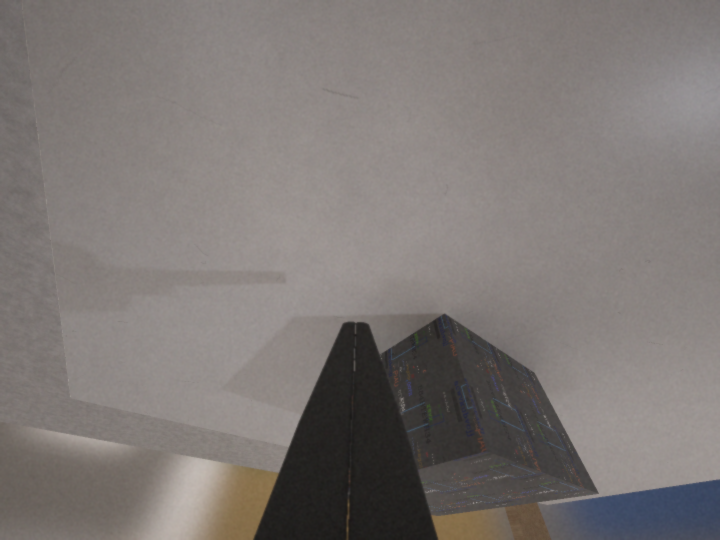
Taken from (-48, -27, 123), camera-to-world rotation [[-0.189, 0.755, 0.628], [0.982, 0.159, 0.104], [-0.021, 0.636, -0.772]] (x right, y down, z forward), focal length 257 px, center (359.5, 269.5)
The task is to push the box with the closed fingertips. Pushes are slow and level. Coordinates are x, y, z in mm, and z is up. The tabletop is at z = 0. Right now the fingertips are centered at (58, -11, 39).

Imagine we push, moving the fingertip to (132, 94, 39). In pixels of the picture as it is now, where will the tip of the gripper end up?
(476, 407)

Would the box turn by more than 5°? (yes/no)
yes

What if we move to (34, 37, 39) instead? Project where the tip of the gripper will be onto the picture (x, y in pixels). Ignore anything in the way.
(463, 308)

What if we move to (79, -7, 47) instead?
(355, 362)

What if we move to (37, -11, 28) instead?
(363, 283)

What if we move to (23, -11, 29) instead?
(370, 261)
